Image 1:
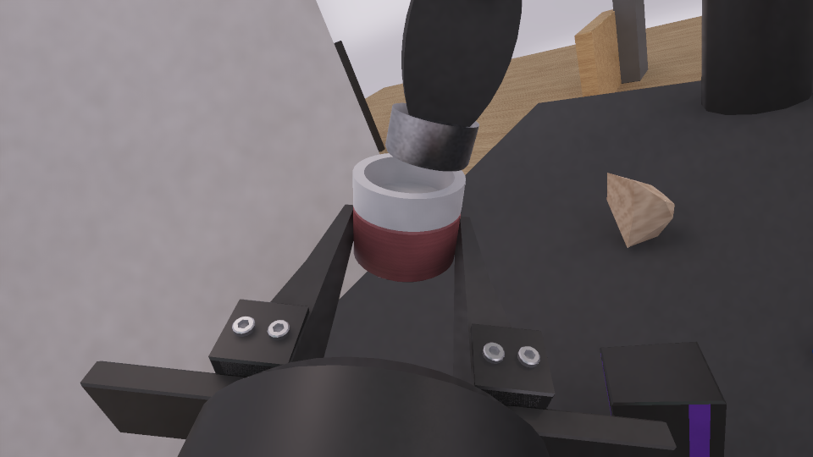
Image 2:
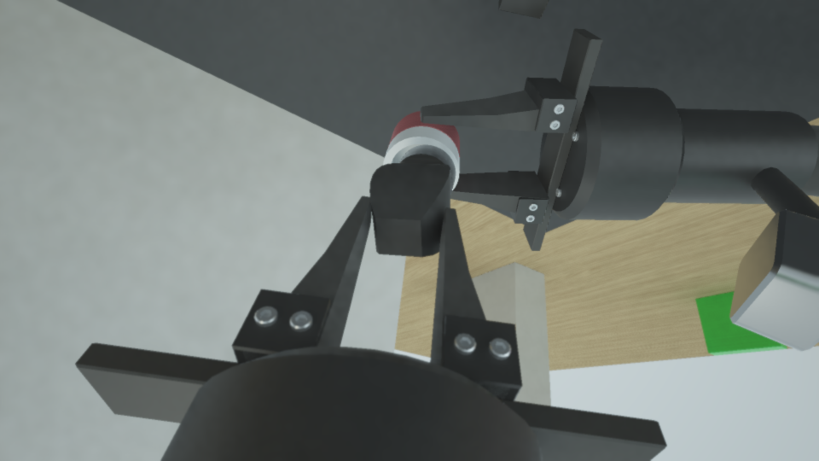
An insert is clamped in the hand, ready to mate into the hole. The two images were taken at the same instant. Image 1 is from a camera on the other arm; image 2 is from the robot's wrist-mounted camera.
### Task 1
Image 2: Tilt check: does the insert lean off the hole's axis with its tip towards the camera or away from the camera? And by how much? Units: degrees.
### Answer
7 deg away
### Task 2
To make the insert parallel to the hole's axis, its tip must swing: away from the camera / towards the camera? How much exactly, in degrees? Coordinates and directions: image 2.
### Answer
7 deg towards
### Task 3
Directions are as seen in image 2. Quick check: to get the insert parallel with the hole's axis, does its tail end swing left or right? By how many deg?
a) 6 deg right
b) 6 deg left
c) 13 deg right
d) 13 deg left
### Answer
a
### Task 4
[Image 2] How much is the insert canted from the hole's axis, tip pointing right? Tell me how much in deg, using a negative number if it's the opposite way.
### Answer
6
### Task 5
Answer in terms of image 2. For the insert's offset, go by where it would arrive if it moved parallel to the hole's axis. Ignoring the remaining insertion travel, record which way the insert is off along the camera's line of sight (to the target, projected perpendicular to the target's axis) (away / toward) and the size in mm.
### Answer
Toward, 5.7 mm
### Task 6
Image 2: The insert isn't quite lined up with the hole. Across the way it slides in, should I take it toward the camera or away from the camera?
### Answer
away
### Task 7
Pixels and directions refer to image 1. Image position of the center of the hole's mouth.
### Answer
[409, 173]
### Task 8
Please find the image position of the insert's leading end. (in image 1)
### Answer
[426, 156]
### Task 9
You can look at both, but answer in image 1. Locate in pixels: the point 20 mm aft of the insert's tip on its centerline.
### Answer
[440, 94]
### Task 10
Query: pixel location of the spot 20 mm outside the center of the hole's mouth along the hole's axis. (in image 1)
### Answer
[413, 115]
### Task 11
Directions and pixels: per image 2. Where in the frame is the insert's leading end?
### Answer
[427, 171]
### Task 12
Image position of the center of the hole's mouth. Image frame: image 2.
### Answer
[420, 172]
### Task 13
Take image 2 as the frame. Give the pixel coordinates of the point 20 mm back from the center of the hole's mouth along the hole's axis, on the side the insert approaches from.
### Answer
[417, 193]
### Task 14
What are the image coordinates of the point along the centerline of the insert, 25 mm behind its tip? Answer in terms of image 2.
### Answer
[418, 193]
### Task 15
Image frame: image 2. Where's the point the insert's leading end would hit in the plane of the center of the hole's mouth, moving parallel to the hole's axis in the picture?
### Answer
[428, 163]
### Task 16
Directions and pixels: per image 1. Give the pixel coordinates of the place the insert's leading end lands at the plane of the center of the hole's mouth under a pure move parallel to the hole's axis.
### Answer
[424, 178]
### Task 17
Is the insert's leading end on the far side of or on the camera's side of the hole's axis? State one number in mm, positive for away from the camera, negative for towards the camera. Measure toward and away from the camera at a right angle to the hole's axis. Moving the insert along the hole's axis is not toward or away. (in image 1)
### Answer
-3.9
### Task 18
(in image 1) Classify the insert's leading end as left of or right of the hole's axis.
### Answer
right
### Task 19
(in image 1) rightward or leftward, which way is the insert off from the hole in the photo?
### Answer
rightward
